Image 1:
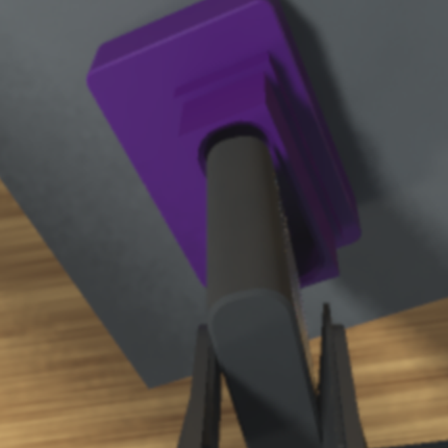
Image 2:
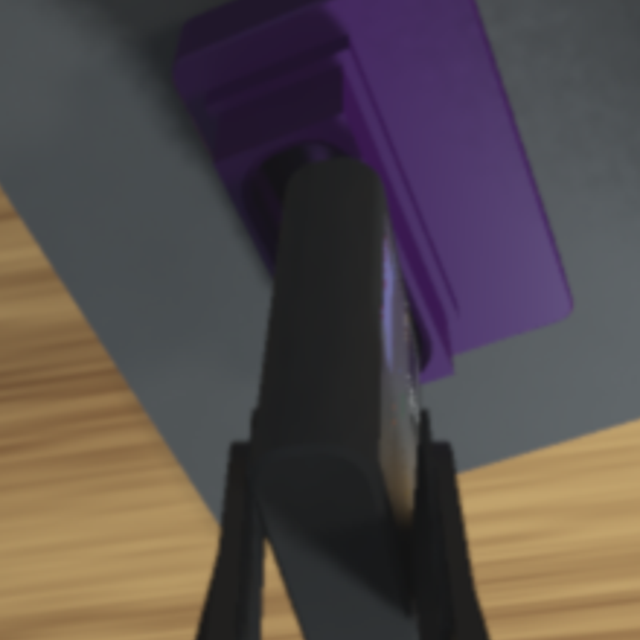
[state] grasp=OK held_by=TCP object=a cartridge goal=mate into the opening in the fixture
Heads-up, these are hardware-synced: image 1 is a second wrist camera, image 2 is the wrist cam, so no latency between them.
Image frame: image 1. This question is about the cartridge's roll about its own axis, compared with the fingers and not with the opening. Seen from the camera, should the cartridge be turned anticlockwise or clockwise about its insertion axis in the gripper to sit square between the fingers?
Clockwise
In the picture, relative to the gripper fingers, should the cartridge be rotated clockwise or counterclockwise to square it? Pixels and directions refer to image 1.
It should be rotated clockwise.
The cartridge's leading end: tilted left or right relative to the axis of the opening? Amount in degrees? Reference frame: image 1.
Left, 3°
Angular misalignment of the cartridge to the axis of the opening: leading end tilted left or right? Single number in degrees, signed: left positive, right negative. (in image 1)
3
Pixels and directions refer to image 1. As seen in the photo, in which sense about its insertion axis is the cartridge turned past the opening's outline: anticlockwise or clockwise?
clockwise
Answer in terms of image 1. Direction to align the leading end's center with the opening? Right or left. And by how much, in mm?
Right, 2 mm
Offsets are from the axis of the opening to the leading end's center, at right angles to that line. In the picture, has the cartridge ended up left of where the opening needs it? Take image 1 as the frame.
Yes
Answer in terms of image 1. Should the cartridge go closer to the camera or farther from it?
Closer
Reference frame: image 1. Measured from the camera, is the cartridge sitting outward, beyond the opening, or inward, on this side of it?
Outward
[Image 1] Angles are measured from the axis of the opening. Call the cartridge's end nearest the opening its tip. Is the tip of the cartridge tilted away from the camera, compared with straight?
Yes
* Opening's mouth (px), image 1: [264, 211]
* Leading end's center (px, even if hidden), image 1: [254, 222]
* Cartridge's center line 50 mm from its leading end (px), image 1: [266, 342]
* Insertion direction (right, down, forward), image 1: [0.00, -0.65, 0.76]
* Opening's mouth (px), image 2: [341, 275]
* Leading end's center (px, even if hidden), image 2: [356, 280]
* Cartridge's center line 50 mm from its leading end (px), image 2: [345, 493]
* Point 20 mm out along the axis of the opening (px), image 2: [342, 343]
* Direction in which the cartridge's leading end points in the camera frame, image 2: [0.05, -0.69, 0.72]
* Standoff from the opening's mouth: 3 mm
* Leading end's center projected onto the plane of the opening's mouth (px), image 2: [355, 269]
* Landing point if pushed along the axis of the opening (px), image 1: [254, 215]
